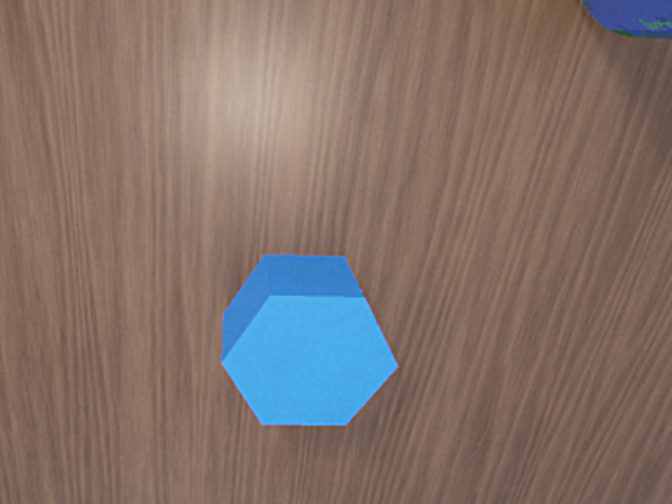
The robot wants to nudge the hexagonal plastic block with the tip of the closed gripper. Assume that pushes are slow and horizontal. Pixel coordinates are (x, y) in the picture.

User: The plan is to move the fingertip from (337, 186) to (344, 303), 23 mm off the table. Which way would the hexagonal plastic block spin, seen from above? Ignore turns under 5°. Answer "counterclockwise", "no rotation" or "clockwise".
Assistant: clockwise
